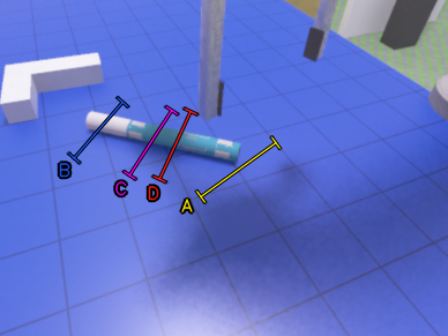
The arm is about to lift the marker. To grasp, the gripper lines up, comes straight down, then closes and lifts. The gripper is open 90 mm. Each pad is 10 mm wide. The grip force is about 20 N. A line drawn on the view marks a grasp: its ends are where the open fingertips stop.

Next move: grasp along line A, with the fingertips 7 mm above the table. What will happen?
The fingers miss it, and close on air.
